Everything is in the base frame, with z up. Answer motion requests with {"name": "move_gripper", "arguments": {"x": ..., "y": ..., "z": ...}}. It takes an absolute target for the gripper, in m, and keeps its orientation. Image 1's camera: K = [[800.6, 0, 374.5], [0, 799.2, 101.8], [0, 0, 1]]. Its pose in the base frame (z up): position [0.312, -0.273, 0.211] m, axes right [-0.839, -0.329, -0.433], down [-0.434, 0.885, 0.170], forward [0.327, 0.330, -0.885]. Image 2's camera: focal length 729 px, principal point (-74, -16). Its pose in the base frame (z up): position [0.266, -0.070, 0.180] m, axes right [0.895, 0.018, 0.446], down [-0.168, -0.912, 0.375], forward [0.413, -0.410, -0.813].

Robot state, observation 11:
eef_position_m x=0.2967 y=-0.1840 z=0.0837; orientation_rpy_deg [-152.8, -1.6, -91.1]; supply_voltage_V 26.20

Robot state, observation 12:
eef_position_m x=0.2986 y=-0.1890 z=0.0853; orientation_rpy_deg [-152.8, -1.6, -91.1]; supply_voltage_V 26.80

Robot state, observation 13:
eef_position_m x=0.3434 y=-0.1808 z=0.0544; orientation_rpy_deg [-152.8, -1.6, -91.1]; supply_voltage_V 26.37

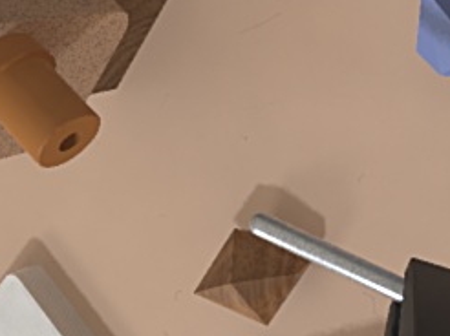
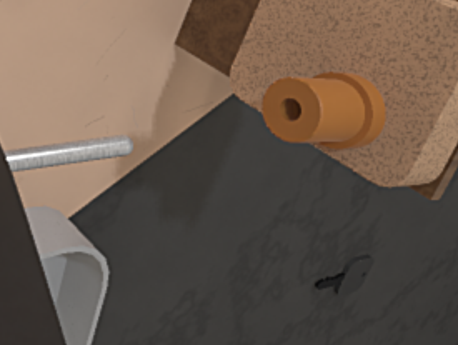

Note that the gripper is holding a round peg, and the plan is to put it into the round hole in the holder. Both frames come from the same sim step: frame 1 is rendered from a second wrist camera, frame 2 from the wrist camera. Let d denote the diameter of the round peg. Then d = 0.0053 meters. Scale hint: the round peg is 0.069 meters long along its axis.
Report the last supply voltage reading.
26.37 V
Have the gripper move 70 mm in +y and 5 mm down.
{"name": "move_gripper", "arguments": {"x": 0.3434, "y": -0.1108, "z": 0.0494}}
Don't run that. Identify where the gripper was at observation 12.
x=0.2986 y=-0.1890 z=0.0853
